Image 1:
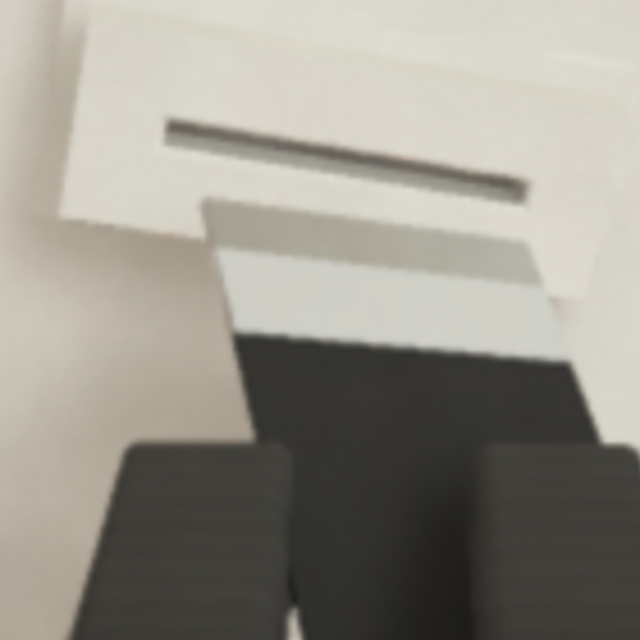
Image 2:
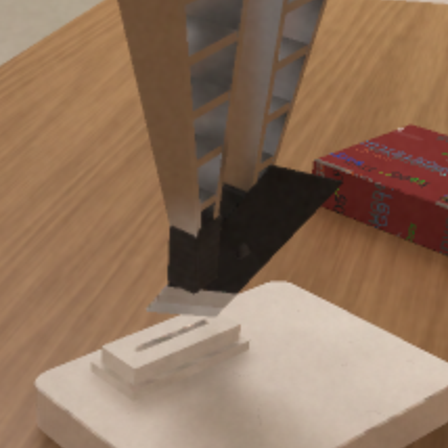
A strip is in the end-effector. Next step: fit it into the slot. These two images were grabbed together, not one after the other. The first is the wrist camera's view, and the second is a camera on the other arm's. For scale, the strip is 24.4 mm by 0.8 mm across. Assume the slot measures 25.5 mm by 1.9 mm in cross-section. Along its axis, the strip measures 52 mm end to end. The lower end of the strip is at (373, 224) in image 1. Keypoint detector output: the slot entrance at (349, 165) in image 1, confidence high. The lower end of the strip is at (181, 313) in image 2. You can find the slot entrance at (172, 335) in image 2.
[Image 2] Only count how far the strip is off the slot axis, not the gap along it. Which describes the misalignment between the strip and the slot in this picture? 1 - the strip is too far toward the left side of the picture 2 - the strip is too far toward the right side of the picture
2

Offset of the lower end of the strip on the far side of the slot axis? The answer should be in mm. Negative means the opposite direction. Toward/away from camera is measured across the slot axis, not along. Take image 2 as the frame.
-0.4

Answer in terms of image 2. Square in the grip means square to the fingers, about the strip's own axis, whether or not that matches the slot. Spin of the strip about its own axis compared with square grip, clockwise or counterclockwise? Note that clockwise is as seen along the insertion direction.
clockwise

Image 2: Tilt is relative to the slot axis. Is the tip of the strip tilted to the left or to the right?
The tip is tilted to the left.

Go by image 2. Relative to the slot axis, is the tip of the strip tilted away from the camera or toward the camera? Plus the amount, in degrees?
away, 12.3°

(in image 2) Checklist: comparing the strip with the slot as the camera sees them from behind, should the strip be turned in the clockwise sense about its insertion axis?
No

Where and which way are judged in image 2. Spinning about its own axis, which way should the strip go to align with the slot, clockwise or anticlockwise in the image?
It should go anticlockwise.

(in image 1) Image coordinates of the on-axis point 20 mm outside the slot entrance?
(379, 268)

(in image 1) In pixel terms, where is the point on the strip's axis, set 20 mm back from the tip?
(457, 492)

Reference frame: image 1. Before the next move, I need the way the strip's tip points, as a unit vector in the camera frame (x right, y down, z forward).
[-0.26, -0.76, 0.59]

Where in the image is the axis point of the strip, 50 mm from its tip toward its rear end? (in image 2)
(304, 178)

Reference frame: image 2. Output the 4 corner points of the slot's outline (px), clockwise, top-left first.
(133, 348), (205, 319), (209, 322), (138, 351)

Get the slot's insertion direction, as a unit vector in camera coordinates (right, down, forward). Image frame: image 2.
[0.00, 0.80, 0.60]

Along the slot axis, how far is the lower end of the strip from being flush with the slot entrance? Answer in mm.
7.0 mm

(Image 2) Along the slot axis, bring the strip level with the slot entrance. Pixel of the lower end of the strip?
(180, 336)

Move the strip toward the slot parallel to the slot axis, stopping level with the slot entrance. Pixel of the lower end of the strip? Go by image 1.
(363, 191)

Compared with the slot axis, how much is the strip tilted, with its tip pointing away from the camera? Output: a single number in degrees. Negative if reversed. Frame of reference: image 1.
-33.8

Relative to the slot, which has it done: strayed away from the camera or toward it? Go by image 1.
away

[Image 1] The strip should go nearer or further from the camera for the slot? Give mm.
Nearer, 2.1 mm.
